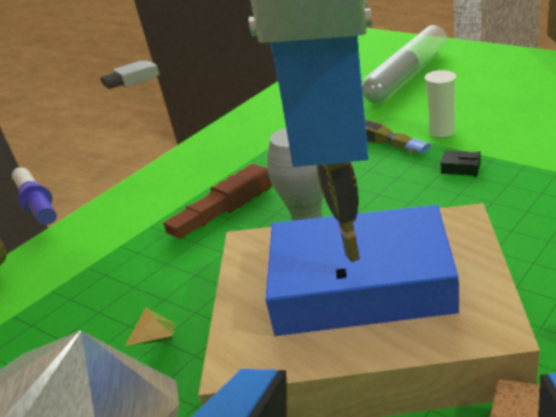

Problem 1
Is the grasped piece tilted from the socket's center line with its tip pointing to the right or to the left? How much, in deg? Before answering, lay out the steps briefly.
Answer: Tip at (352, 257)
30 mm back along its center line: (339, 188)
If it were straight, that would be at (343, 187)
The difference has a component of 4.1 px to the left
At about 2.91 px/mm, that's 4.1 / 2.91 = 1.4 mm
Its back end leans asin(1.4 / 30) = 3° that way, so its tip points to the right
So: Right, 3 degrees

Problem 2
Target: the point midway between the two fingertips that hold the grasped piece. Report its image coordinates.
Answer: (329, 140)

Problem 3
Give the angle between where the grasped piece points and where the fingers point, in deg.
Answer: 4 degrees

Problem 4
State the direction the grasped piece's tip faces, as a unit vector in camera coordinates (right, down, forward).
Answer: [0.09, 0.78, 0.62]

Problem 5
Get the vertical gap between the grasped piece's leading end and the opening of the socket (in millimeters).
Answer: 7.3 mm

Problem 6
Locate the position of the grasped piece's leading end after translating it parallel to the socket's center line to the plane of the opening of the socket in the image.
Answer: (354, 272)
